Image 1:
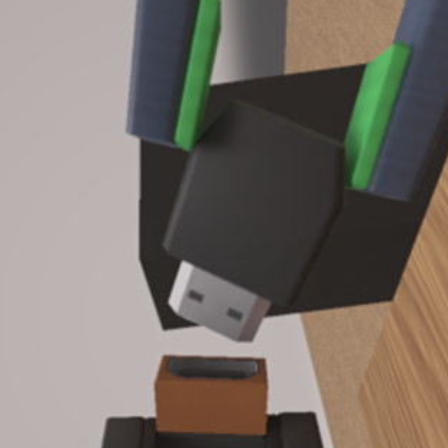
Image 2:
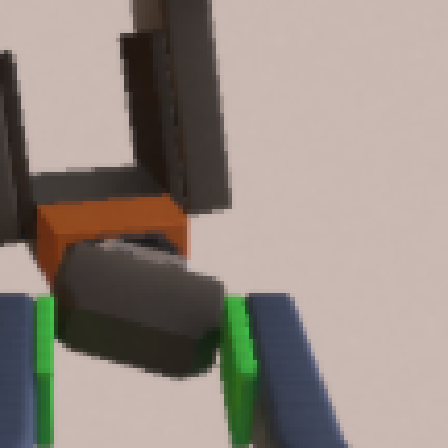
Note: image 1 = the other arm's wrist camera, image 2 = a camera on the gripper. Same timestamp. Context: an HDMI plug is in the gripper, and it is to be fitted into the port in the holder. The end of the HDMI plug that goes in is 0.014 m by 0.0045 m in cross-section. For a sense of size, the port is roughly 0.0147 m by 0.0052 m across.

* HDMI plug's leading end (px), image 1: x=210, y=322
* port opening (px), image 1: x=212, y=368
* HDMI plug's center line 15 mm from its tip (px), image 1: x=245, y=233
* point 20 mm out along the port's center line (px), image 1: x=212, y=253
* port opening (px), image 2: x=122, y=258
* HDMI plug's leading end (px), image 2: x=144, y=264
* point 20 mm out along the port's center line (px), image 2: x=164, y=319
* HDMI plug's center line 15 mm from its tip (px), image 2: x=137, y=302
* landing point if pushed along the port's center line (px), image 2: x=123, y=235
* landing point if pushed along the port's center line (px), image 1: x=210, y=378
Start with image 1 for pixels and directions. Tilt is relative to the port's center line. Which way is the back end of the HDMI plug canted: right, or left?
It's canted right.
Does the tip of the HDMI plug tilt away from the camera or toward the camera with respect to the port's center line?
away
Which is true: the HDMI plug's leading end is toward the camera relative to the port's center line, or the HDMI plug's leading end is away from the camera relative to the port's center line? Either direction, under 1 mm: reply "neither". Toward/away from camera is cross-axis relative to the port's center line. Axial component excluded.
toward
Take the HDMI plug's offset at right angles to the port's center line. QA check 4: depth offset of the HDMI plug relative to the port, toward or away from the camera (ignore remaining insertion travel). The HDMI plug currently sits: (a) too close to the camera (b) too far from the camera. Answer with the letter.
a
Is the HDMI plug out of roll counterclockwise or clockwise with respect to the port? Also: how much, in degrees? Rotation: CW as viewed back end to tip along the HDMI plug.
14° clockwise
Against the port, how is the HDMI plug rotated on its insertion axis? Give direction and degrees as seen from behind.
Clockwise 14°
